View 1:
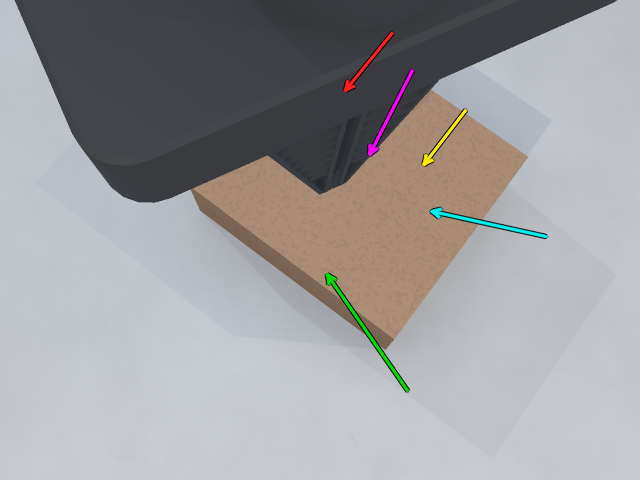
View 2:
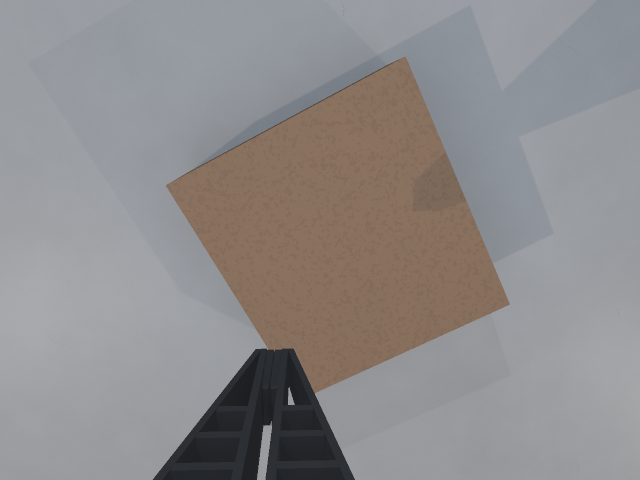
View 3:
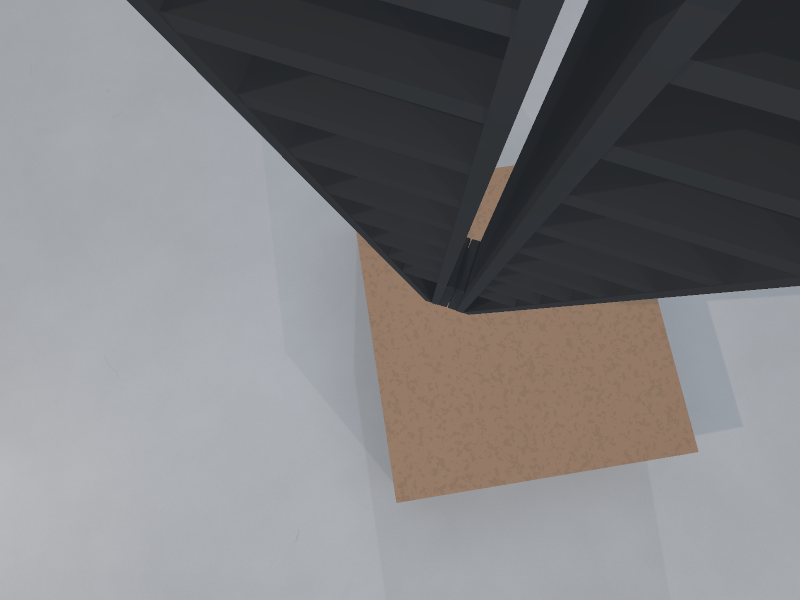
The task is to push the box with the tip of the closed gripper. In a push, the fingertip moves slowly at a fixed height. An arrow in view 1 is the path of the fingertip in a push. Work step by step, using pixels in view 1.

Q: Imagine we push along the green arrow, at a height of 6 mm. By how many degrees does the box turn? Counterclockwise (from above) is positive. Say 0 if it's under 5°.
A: Center of mass: (357, 184)
Path: (407, 390) to (327, 275)
Looking along the push, its line passes 35 mm left of the center of mass.
Pushing on the left turns it clockwise.
Answer: -20
